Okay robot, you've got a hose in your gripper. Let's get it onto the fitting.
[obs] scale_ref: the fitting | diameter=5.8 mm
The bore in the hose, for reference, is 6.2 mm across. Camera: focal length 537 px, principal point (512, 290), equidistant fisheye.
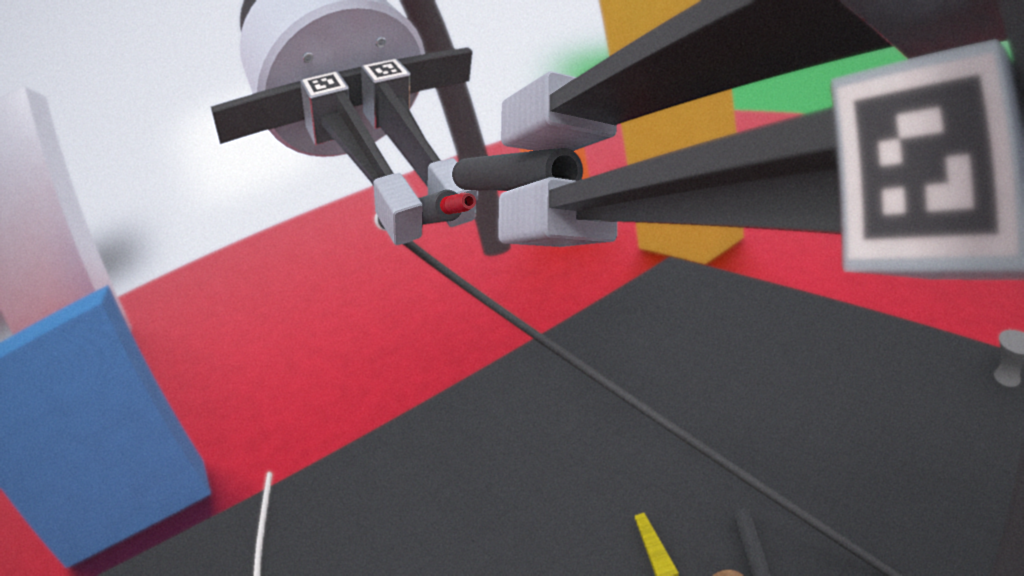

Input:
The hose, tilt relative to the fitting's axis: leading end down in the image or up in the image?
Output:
up
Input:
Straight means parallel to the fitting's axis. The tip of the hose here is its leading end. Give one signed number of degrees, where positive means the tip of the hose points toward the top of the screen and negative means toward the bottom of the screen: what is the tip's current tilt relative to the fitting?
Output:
6
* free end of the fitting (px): (469, 201)
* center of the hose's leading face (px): (466, 174)
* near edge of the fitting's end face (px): (462, 203)
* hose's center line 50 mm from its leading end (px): (561, 170)
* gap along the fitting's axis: 2.2 mm
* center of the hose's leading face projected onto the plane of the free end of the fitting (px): (463, 175)
